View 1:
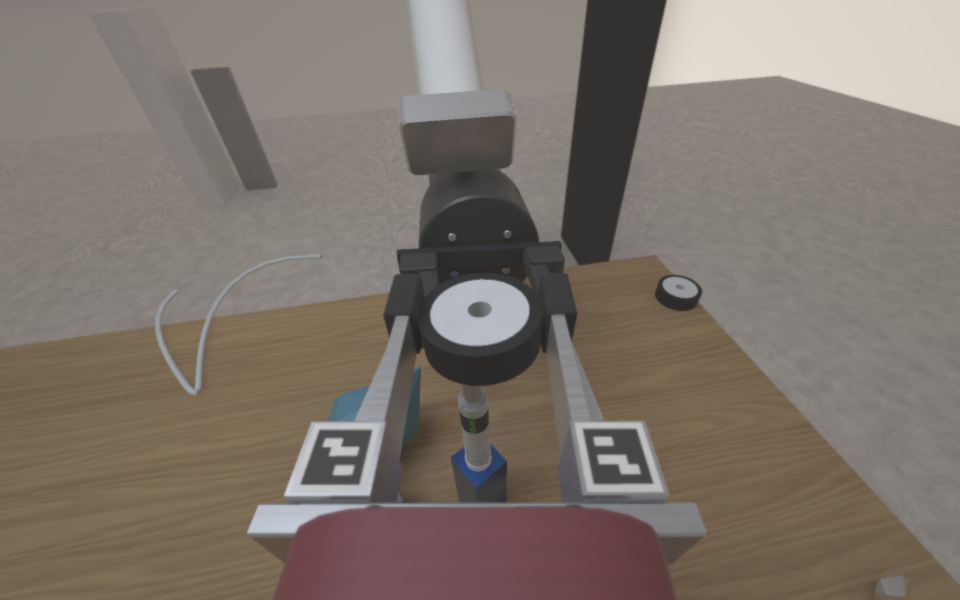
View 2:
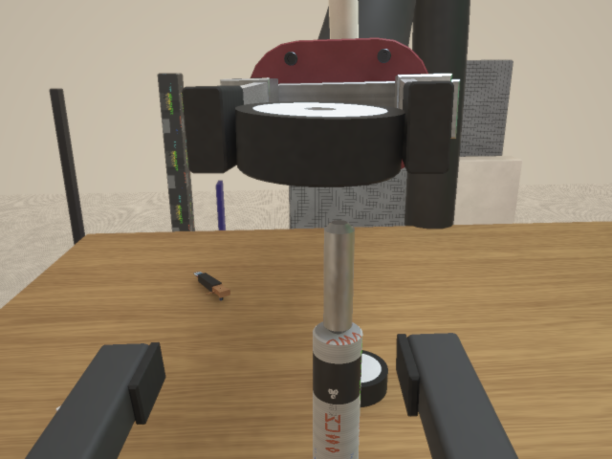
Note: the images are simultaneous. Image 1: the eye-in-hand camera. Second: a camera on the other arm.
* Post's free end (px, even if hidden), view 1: [468, 352]
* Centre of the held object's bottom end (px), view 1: [482, 340]
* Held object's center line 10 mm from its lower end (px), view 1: [480, 319]
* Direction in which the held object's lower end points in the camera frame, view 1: [0.06, 0.77, 0.64]
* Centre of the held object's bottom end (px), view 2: [318, 168]
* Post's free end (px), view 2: [339, 222]
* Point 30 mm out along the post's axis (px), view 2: [341, 97]
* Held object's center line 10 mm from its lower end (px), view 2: [319, 127]
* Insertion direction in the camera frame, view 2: [0.00, 0.95, 0.31]
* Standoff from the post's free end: 12.5 mm
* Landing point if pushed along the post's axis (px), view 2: [318, 215]
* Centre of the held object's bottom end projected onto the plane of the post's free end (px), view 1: [483, 363]
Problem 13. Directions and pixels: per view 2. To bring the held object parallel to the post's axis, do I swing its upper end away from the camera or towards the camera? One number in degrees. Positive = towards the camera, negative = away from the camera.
-2
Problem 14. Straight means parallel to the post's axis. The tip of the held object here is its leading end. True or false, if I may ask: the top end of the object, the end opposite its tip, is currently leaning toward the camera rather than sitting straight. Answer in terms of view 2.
True
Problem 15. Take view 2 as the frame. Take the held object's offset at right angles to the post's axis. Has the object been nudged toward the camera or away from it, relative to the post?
Away from it
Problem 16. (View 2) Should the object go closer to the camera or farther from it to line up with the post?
Closer
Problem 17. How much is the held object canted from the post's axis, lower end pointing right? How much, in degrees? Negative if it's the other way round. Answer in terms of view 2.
-1
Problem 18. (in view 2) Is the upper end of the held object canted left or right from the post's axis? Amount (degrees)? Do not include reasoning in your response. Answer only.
Right, 1 degree
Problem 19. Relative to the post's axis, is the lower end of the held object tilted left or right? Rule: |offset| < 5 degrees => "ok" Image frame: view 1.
ok
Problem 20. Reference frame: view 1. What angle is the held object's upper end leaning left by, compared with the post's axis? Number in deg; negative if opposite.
1
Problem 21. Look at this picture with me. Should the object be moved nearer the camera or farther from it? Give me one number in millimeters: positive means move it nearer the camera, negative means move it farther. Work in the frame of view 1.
-6.0 mm
